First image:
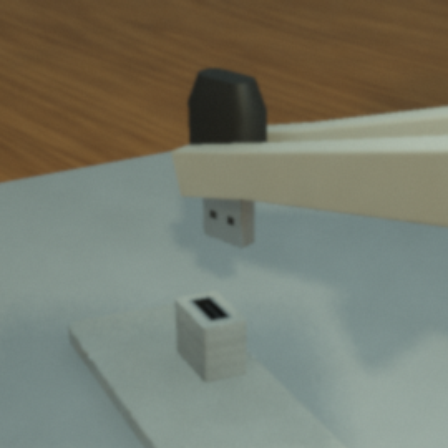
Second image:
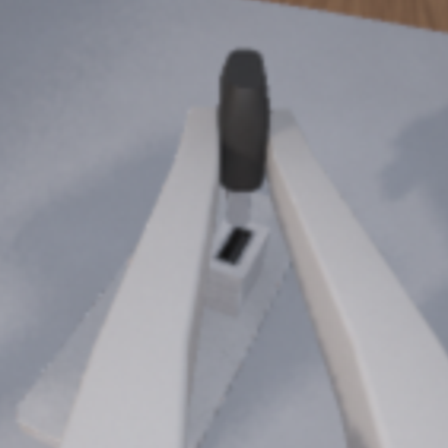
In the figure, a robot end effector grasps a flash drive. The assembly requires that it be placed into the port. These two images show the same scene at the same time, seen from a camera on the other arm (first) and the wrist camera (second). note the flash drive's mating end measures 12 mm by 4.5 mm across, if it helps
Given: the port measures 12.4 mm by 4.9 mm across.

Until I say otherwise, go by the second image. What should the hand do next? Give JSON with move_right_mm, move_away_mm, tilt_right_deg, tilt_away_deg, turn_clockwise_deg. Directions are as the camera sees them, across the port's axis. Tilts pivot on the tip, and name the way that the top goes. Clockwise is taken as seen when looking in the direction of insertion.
{"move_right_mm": 0.8, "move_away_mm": 8.2, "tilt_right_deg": 3, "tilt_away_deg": 2, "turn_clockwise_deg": 24}
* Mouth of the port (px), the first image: (210, 308)
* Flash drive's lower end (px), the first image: (229, 238)
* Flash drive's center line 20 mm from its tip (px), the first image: (227, 151)
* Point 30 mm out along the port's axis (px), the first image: (208, 187)
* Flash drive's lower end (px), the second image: (236, 205)
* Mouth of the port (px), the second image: (235, 245)
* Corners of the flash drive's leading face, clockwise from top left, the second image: (225, 186), (246, 186), (248, 225), (227, 225)
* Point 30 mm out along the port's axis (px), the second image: (248, 148)
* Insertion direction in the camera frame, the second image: [-0.07, 0.83, 0.55]
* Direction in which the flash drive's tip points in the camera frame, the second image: [-0.02, 0.82, 0.58]
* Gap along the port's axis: 20.6 mm
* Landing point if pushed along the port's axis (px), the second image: (228, 269)
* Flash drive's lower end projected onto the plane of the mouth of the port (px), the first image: (229, 321)
